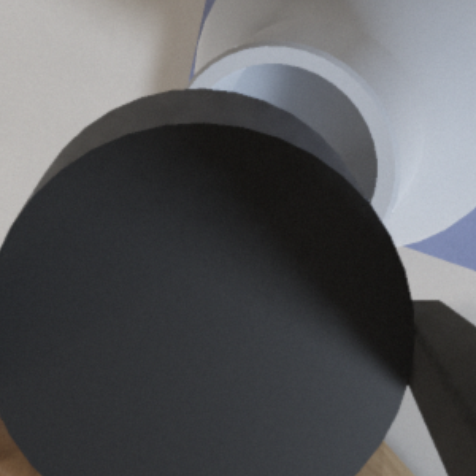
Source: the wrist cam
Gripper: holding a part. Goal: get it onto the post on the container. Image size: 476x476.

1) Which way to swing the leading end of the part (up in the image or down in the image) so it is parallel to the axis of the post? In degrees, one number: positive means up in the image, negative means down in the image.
6
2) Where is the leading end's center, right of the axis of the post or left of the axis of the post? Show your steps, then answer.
Leading end at (198, 264), post at (278, 161)
Gap along the axis ≈ 38.1 mm
Pushed straight on, it lands at (295, 163)
Its miss has a component of 17.4 px right
Scale that way ≈ 6.98 px/mm
Offset = 17.4 / 6.98 = 2.5 mm
Answer: right
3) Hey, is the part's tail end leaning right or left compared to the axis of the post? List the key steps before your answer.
Leading end at (198, 264)
20 mm back along its center line: (198, 330)
If it were straight, that would be at (120, 344)
The difference has a component of 73.4 px right
At about 10.4 px/mm, that's 73.4 / 10.4 = 7.1 mm
Its tail end leans asin(7.1 / 20) = 21° that way, so its leading end points left
Answer: right
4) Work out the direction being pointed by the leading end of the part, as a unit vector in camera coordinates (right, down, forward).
[0.00, -0.12, 0.99]
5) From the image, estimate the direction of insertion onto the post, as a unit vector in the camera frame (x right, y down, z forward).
[0.35, -0.20, 0.91]
